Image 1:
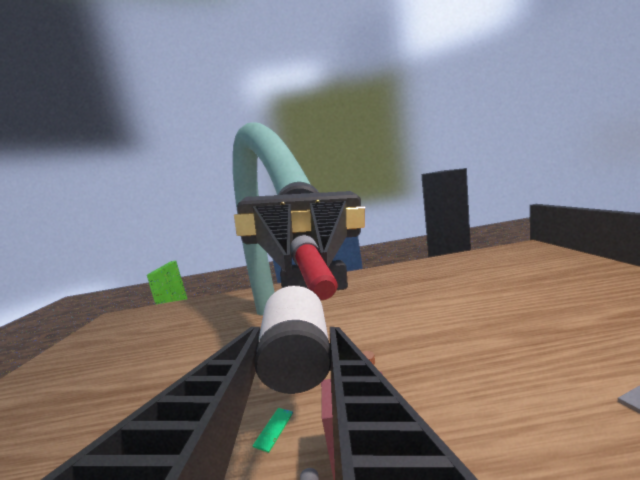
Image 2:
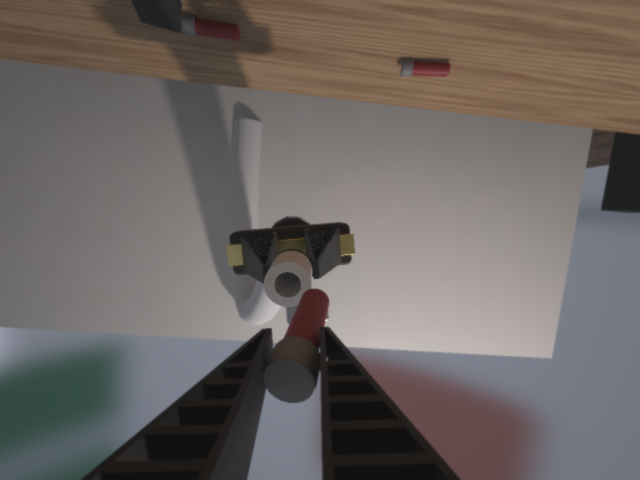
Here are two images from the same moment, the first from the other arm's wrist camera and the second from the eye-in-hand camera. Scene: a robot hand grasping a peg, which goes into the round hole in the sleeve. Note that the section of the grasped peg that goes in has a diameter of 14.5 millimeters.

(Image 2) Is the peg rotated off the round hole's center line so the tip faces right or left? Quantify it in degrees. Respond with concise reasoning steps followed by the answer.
Tip at [315, 299]
50 mm back along its center line: [291, 372]
If it were straight, that would be at [315, 362]
The difference has a component of 21.5 px left
At about 3.02 px/mm, that's 21.5 / 3.02 = 7.1 mm
Its back end leans asin(7.1 / 50) = 8° that way, so its tip points right
Answer: right, 8 deg

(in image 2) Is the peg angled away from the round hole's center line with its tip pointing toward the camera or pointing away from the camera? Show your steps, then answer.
If it were straight, the peg would be seen about 24° from end-on
It's seen about 30° from end-on
Its back end leans 30 - 24 = 6° away from the camera, so its tip points toward the camera
Answer: toward

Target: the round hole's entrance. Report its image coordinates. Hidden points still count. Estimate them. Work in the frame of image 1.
[293, 312]

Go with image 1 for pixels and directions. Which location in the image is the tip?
[324, 289]

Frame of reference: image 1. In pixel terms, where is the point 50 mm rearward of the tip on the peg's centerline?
[304, 250]

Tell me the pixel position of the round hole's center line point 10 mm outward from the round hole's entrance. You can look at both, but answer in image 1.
[293, 301]

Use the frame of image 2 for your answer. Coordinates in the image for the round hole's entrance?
[287, 285]

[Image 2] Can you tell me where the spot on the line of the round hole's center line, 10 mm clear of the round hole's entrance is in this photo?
[285, 292]

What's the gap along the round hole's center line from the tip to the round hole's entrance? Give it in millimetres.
11.6 mm

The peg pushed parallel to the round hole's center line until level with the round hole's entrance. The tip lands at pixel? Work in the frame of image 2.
[315, 290]

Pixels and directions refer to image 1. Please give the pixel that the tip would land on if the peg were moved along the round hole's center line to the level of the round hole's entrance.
[327, 302]
